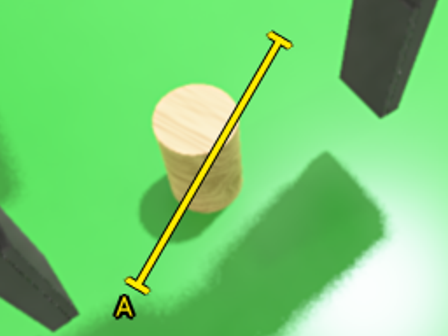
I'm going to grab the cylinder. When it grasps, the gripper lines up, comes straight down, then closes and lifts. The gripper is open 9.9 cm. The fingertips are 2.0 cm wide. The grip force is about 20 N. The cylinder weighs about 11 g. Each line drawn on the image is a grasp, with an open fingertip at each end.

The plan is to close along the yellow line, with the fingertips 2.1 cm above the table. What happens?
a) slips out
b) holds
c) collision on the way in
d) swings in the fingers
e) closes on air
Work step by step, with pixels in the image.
Open fingertips: (137, 285) and (279, 40)
Way in: clear.
The fingers overlap it by 1.6 cm from their tips.
Width at the pads: 2.4 cm
Once gripped, the pads press on it head-on.
Weight: about 11 g
Center of mass: (202, 152), 0.5 cm horizontally from the middle of where it's gripped
The pads can hold that.
Answer: b
